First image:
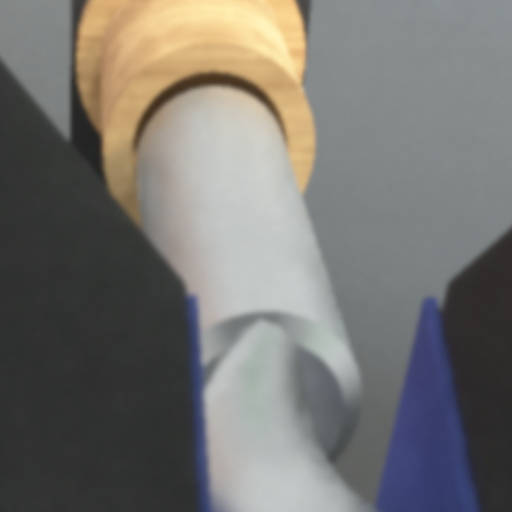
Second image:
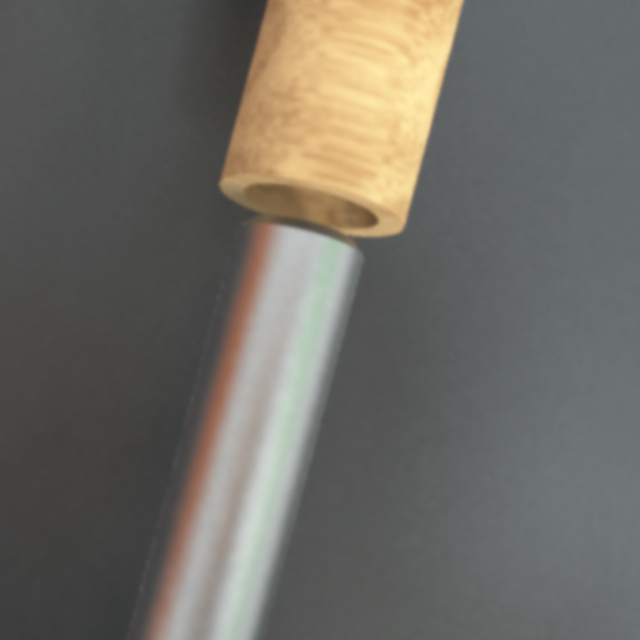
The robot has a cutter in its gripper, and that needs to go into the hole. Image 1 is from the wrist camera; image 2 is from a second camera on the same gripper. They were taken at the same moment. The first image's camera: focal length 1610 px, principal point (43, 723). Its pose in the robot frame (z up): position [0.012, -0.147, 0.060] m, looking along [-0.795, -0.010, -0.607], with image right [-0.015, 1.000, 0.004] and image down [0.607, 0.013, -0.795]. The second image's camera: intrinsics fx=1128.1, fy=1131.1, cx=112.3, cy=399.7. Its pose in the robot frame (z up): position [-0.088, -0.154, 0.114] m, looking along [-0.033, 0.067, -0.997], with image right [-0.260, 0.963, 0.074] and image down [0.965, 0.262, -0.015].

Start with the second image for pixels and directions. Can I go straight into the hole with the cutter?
Yes. It's lined up and straight, so guide it straight in.
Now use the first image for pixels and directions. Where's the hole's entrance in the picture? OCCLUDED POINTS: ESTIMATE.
(209, 152)
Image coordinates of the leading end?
(209, 158)
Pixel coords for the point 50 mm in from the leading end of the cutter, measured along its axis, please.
(277, 490)
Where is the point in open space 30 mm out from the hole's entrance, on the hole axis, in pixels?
(242, 313)
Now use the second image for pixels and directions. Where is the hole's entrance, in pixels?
(310, 206)
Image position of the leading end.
(302, 231)
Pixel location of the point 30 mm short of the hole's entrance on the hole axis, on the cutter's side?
(219, 550)
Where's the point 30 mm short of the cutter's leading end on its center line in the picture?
(211, 577)
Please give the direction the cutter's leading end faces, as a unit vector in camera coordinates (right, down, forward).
[0.26, -0.97, 0.03]
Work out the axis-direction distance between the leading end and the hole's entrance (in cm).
0.23 cm
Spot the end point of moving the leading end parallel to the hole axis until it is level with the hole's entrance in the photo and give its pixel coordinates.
(309, 205)
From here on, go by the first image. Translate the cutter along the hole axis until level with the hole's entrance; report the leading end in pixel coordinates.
(207, 148)
